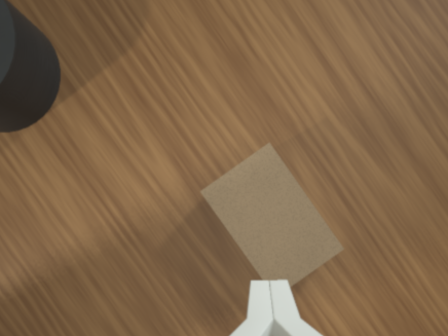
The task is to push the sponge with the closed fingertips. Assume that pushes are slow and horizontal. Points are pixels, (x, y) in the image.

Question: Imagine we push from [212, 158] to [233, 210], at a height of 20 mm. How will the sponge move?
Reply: It slides, and turns counterclockwise by about 15° (seen from above).
